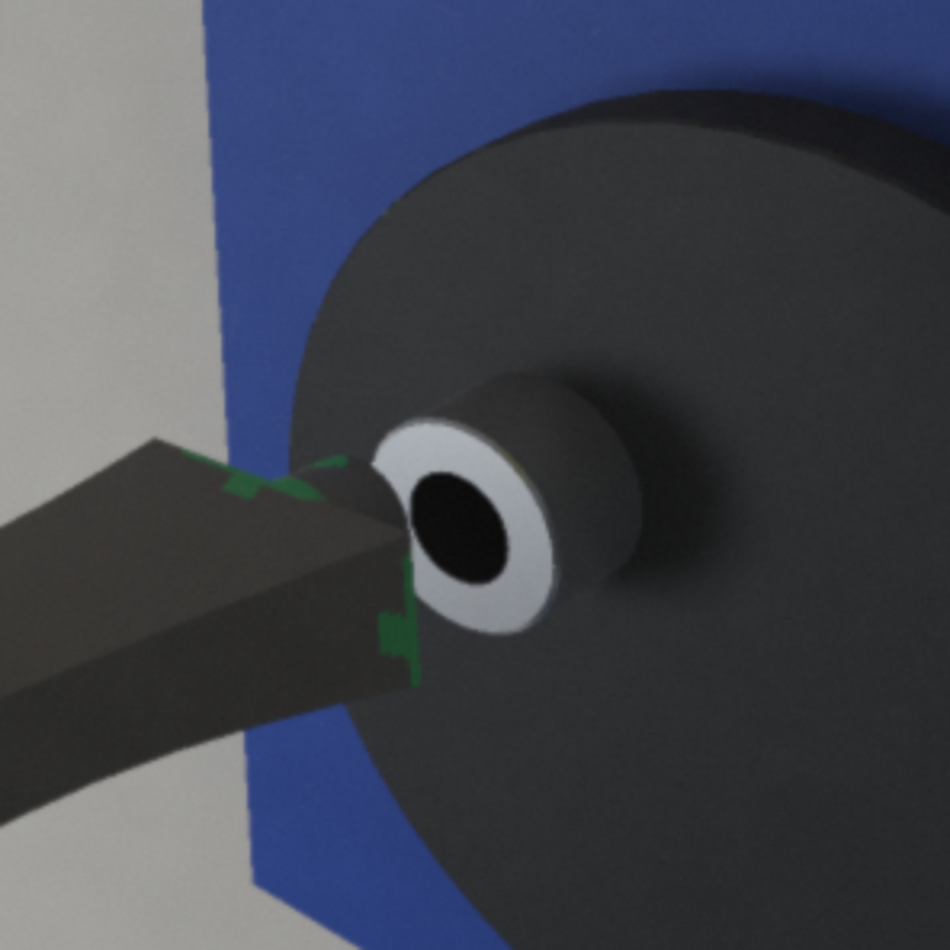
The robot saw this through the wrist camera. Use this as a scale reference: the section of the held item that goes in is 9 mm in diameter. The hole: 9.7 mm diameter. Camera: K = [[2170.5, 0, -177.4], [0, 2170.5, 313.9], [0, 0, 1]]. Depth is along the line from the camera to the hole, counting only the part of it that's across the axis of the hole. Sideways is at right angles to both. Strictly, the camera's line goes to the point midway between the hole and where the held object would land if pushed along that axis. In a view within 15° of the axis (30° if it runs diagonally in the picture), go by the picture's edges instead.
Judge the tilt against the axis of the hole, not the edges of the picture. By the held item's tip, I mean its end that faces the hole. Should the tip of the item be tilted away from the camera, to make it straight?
Yes
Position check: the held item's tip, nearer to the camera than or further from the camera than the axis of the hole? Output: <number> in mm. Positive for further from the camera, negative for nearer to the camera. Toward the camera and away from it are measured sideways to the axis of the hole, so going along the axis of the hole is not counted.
-23.1
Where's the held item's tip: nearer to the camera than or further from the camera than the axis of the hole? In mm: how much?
nearer, 23.1 mm
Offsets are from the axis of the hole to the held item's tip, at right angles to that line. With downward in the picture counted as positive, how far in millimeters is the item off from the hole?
-4.0 mm
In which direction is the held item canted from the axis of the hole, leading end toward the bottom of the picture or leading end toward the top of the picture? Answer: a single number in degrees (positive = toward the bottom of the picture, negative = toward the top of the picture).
+5
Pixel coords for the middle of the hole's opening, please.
[457, 528]
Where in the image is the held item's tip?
[363, 518]
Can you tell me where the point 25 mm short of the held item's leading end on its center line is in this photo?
[60, 644]
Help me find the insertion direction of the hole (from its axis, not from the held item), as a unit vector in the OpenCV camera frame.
[0.79, -0.33, 0.51]
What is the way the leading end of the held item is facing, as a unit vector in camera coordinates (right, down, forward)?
[0.85, -0.27, 0.45]
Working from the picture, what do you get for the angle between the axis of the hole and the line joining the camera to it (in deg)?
47 degrees
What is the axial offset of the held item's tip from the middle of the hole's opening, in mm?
27.8 mm
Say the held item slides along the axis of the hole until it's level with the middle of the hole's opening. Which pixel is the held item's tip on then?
[618, 373]
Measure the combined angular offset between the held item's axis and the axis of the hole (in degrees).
6 degrees
